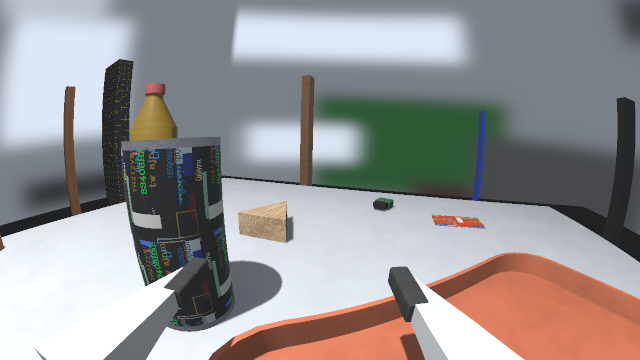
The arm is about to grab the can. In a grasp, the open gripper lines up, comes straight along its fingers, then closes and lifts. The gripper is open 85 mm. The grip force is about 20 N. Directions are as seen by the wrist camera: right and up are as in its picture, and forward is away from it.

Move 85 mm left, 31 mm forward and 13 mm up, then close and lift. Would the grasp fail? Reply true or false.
false

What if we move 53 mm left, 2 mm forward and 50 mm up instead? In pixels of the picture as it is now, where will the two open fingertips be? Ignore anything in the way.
(128, 165) and (270, 166)

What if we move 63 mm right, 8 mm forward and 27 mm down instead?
(338, 315) and (478, 299)
